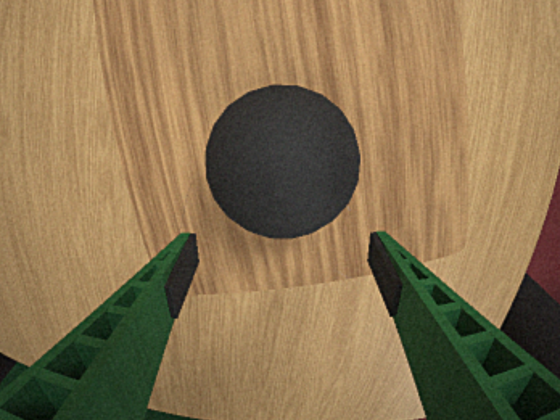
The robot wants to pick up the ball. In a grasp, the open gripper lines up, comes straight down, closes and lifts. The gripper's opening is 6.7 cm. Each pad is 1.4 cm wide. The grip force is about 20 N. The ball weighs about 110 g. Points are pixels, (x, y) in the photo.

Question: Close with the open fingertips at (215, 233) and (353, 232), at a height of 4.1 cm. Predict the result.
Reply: It slips out as the fingers close.
